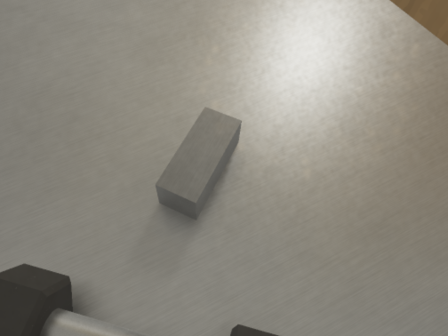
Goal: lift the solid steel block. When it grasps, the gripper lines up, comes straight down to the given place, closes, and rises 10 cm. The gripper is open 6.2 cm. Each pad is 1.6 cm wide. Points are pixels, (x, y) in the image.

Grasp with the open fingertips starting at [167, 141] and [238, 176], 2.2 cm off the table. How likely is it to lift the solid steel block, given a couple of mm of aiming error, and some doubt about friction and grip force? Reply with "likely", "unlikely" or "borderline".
likely
